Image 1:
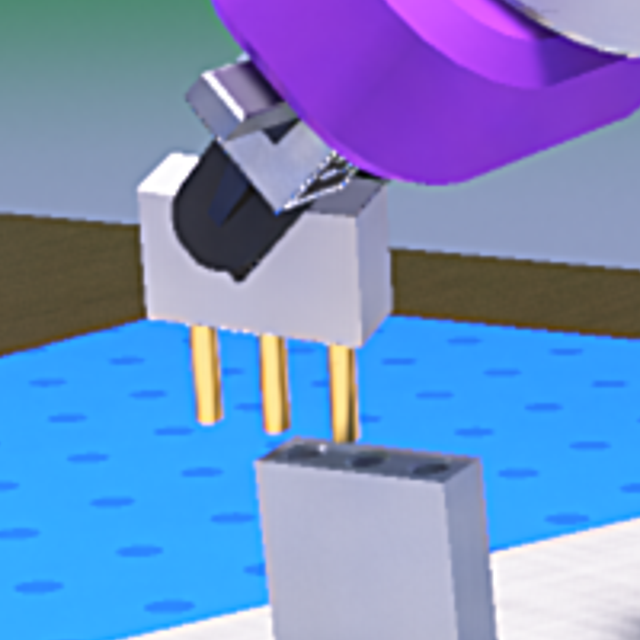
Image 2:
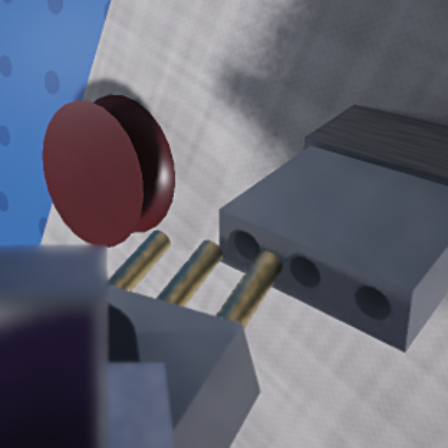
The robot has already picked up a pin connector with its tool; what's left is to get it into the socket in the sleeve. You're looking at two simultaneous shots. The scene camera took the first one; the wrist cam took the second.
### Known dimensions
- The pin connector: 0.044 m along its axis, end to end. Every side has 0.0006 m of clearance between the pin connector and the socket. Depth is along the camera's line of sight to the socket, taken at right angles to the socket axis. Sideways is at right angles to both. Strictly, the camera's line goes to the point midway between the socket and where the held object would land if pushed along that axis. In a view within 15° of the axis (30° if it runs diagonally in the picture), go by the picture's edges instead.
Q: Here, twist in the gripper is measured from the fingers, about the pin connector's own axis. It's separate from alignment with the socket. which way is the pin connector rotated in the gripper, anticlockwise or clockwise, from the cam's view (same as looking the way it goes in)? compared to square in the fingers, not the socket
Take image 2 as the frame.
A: anticlockwise
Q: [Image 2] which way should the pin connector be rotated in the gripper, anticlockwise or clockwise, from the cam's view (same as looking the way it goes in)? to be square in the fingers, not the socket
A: clockwise
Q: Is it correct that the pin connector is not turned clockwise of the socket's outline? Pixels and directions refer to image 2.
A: Yes
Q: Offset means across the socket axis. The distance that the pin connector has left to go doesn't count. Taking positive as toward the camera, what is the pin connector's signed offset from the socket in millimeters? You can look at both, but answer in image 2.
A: -10.3 mm
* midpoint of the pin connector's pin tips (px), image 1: (277, 426)
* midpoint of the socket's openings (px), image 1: (367, 458)
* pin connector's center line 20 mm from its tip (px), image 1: (270, 318)
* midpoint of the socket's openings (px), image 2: (302, 274)
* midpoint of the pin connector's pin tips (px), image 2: (211, 250)
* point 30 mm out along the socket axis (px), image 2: (197, 374)
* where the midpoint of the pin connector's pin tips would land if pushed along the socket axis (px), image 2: (224, 240)
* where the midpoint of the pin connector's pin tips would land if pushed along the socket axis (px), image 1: (279, 450)
